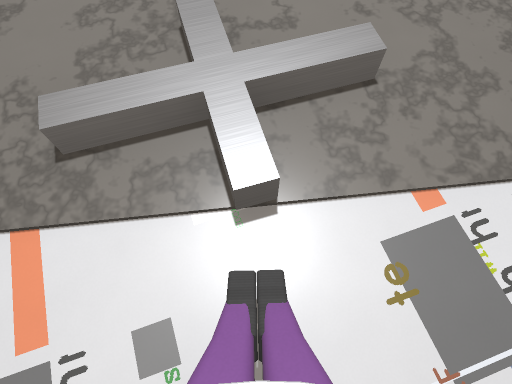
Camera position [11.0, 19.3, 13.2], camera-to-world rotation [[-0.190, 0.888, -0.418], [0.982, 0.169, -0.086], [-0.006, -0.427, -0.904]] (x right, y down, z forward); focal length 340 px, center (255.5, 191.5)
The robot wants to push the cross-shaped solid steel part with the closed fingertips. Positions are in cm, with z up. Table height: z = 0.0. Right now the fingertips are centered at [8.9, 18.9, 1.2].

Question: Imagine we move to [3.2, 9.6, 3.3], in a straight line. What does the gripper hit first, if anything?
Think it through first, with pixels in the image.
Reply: Path of the gripper's tip: [256, 283] to [47, 79]
Height above the table: 1.2 cm to 3.3 cm
Nothing is in the way.
Answer: Nothing

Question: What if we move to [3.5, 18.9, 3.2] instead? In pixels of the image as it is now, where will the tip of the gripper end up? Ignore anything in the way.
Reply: [284, 124]
